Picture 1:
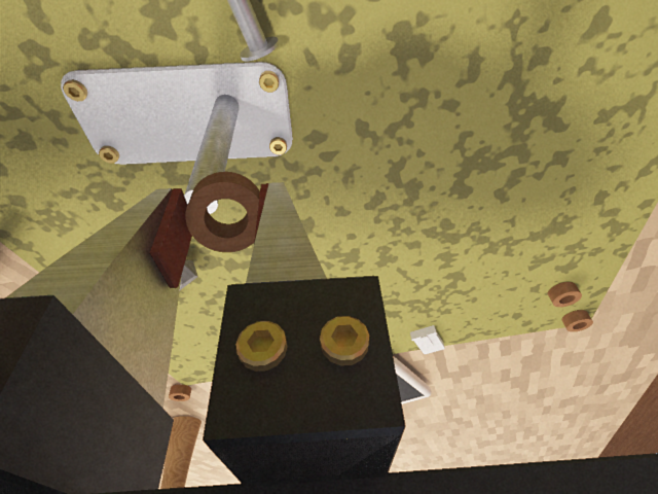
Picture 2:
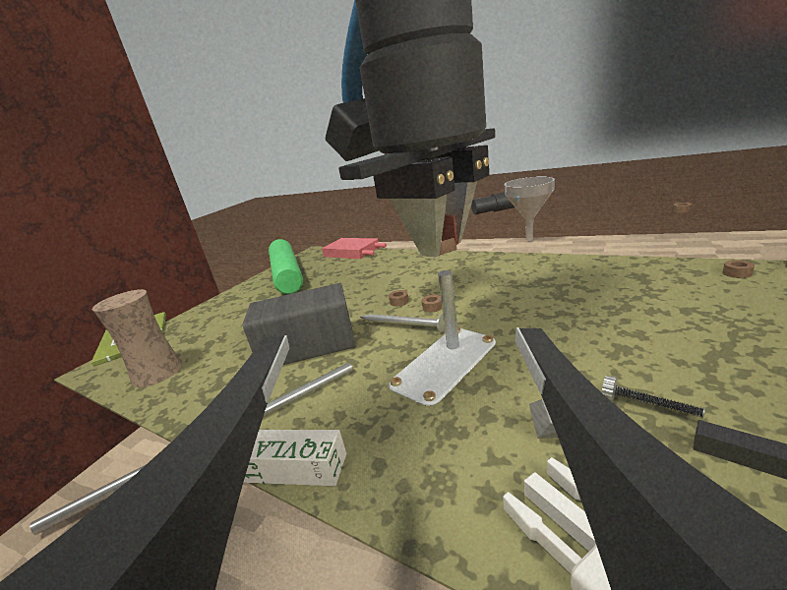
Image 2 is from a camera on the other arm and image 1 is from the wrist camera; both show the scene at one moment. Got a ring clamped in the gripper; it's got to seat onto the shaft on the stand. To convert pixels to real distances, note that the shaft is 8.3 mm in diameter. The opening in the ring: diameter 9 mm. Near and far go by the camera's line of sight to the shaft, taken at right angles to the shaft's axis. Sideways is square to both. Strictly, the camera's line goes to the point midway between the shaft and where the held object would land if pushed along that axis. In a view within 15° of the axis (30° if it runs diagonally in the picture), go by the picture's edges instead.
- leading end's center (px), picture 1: (227,205)
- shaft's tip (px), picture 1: (200,202)
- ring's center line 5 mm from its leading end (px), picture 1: (226,214)
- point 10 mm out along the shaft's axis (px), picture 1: (192,230)
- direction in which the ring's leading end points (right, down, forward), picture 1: [-0.20, -0.47, 0.86]
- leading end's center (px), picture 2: (444,253)
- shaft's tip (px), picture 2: (444,272)
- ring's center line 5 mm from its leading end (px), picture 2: (442,245)
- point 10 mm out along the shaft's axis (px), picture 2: (442,257)
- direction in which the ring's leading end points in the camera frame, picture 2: [0.28, 0.96, 0.09]
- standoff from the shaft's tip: 8.4 mm
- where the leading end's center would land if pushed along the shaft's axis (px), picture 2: (445,266)
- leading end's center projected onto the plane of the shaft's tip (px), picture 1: (232,183)
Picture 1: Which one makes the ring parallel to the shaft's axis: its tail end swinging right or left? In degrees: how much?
1° left
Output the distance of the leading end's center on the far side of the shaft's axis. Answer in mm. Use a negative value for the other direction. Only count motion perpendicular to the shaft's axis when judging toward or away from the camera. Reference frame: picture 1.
-8.8
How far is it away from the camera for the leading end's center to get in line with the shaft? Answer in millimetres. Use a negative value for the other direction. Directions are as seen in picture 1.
8.8
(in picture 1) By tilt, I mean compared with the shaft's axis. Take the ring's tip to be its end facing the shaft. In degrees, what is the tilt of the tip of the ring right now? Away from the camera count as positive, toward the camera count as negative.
+20°
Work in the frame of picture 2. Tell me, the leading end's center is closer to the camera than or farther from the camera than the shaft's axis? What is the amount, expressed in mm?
10.7 mm farther
